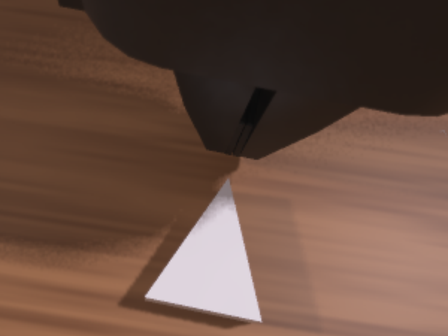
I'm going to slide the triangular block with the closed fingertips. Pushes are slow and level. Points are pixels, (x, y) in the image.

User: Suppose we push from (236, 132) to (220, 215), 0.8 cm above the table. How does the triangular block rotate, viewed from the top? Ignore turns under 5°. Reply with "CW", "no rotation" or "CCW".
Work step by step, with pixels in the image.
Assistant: In the image, it goes mostly down.
The center of mass is at (209, 267).
The push's line passes through the center of mass.
Pushing down, through the center of mass, slides it with almost no turn.
Answer: no rotation
